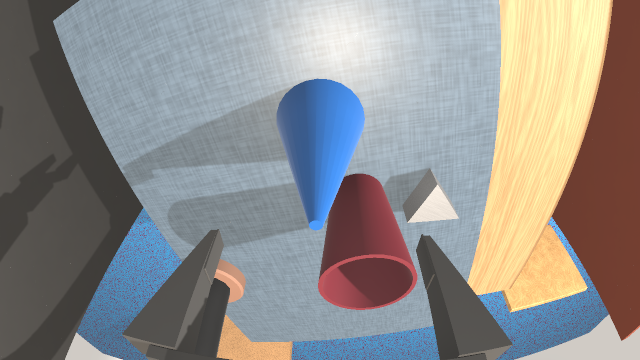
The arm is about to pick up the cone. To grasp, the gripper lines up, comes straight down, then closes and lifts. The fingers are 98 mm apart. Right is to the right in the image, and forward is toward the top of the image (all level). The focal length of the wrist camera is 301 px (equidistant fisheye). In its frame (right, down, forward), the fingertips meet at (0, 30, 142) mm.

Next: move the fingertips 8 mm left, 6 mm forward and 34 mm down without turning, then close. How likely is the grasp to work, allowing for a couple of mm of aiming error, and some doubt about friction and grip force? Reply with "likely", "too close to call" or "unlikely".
too close to call

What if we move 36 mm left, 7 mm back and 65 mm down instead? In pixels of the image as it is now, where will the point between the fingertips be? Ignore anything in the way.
(268, 175)

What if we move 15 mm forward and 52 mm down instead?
(321, 158)

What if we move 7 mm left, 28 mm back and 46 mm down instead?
(311, 217)

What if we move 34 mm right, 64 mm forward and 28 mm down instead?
(398, 94)

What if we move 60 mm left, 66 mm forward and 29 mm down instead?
(192, 92)

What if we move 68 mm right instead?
(453, 239)

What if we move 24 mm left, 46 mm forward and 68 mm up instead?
(208, 320)

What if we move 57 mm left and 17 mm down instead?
(215, 214)
